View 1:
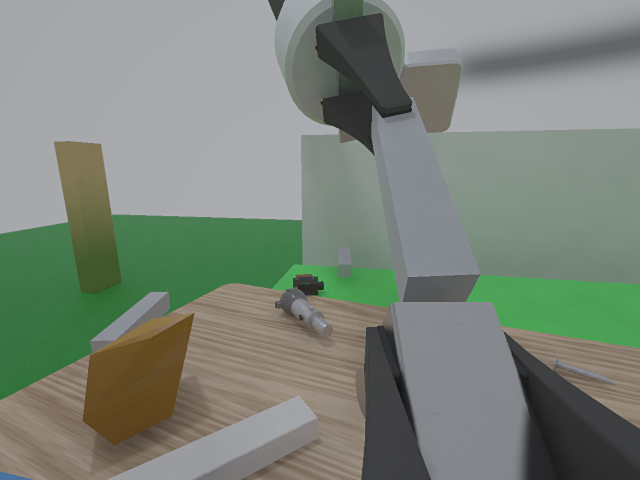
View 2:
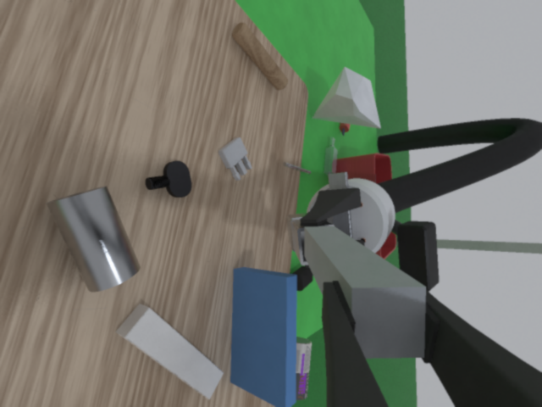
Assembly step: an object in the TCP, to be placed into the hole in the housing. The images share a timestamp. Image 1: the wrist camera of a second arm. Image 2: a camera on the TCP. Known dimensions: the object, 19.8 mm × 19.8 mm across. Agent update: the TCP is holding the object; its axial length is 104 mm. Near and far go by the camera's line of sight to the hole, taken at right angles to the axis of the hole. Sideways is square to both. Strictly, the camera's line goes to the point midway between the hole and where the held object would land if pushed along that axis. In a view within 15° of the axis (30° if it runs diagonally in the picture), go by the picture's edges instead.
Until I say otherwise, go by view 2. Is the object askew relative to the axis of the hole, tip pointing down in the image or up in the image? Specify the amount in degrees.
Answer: 0°
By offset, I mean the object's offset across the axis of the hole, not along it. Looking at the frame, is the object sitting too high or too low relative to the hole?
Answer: Too high
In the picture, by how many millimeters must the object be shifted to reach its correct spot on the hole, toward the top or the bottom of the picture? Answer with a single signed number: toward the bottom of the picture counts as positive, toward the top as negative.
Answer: +4.7 mm
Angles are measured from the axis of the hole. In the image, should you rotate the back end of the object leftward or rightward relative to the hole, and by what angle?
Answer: Rightward, 2°
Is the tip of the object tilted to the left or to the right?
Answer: The tip is tilted to the right.
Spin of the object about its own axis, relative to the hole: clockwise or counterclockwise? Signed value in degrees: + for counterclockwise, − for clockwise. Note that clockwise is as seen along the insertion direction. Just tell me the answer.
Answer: -5
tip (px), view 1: (437, 293)
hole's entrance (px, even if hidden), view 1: (428, 323)
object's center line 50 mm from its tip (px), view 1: (409, 185)
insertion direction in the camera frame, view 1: [0.00, 0.79, -0.62]
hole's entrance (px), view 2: (317, 245)
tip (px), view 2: (319, 241)
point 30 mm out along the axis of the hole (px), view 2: (328, 256)
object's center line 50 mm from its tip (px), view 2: (338, 263)
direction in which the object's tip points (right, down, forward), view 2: [0.00, -0.07, 1.00]
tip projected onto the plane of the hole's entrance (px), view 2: (316, 238)
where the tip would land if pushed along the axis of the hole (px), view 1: (445, 323)
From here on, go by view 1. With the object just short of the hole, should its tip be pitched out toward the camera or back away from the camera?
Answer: Back away from the camera
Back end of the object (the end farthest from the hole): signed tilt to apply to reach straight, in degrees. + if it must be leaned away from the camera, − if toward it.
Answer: -2°
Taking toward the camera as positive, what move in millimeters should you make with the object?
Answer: 2.1 mm
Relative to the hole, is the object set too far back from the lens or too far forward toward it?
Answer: Too far back from the lens, 2.1 mm.
